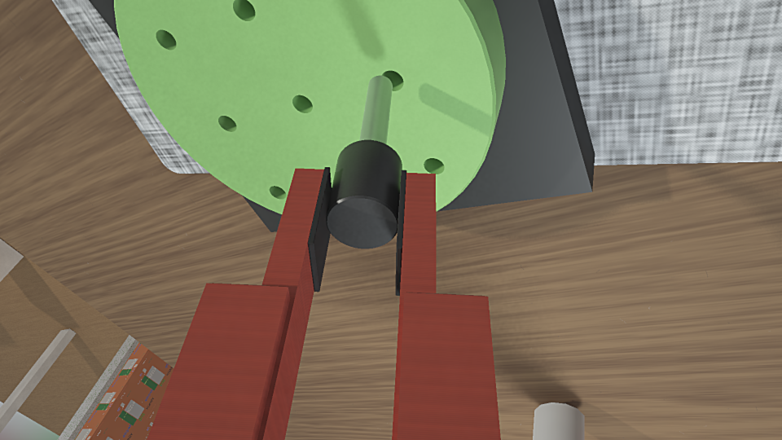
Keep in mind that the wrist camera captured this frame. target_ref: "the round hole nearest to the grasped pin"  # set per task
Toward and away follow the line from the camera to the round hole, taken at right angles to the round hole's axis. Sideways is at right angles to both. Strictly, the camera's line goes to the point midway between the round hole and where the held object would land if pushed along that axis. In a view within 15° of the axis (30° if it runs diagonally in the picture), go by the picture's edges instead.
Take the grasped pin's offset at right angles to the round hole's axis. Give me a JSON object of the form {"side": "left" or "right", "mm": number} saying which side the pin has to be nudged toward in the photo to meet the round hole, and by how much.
{"side": "right", "mm": 3.0}

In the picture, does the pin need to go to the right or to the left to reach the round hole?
It needs to go to the right.

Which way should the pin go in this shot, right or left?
It should go right.

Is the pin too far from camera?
No

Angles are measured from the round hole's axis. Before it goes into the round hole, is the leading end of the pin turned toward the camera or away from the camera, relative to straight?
away

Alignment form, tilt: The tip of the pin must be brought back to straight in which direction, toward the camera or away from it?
The tip must be brought back 9.1° toward the camera.

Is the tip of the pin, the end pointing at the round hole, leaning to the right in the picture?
No

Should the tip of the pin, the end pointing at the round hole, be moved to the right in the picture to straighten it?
Yes

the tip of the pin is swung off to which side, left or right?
left
